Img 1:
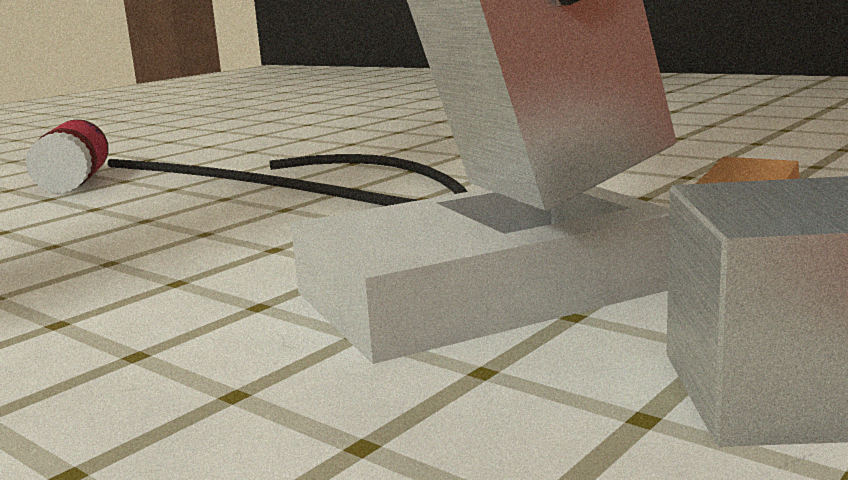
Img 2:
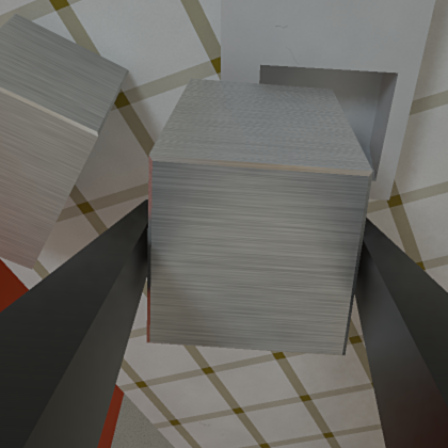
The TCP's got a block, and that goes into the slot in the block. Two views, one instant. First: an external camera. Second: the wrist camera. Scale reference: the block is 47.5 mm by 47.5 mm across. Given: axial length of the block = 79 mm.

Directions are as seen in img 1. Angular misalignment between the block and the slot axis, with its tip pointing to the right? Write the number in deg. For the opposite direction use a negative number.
15
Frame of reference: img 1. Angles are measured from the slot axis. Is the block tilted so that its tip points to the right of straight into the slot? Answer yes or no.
yes
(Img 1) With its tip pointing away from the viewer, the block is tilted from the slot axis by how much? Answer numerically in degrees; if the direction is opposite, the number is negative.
8
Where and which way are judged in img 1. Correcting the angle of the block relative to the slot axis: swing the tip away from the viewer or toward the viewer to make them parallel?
toward
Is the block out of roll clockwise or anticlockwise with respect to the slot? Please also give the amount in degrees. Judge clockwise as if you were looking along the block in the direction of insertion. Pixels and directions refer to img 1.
1 degree clockwise
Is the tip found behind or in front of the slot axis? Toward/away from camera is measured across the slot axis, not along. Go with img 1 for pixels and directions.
in front
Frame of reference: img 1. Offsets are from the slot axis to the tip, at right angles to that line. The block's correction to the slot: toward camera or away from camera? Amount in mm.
Away from camera, 20.0 mm.
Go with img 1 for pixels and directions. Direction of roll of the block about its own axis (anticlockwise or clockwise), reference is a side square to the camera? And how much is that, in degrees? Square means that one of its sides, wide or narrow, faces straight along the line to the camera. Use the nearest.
28 degrees anticlockwise
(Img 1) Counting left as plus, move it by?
12.7 mm
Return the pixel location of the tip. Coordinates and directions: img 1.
(568, 166)
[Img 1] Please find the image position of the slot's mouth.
(529, 205)
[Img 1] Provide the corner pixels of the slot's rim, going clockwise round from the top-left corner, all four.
(435, 202), (550, 182), (631, 208), (504, 233)
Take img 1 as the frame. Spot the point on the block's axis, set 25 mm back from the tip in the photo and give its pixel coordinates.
(546, 91)
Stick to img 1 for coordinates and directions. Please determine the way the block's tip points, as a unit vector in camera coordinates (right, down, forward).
[0.33, 0.87, 0.36]
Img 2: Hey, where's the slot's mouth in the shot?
(321, 126)
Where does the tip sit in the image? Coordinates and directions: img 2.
(256, 149)
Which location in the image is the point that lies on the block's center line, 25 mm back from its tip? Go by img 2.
(255, 175)
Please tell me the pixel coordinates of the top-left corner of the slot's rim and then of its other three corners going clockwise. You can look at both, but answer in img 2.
(260, 64), (398, 72), (375, 181), (254, 173)
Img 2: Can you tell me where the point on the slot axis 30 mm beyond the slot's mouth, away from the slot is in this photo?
(325, 175)
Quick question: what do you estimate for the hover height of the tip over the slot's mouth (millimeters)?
17.6
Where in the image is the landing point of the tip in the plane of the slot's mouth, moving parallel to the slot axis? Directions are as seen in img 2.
(258, 122)
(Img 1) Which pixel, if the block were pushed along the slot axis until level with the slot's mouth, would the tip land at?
(569, 220)
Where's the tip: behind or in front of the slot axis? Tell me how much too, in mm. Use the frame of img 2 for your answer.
1.9 mm in front
